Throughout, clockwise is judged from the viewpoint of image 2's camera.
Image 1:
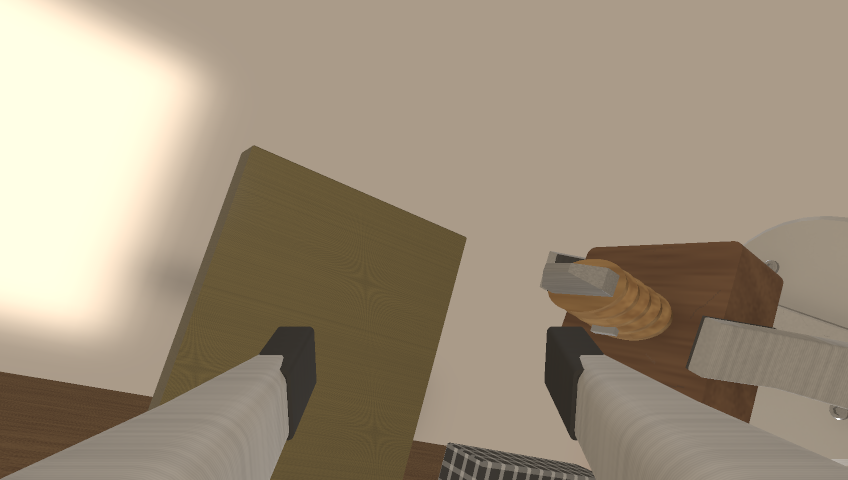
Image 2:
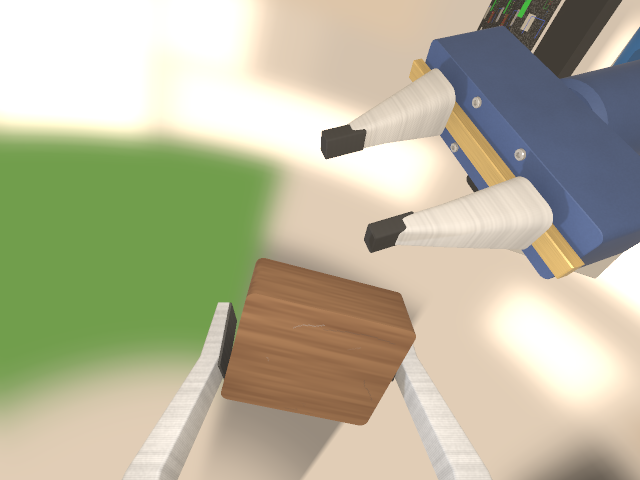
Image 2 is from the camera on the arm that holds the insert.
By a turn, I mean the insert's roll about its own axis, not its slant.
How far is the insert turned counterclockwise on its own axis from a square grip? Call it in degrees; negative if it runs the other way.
-17
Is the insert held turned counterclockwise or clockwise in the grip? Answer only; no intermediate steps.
clockwise
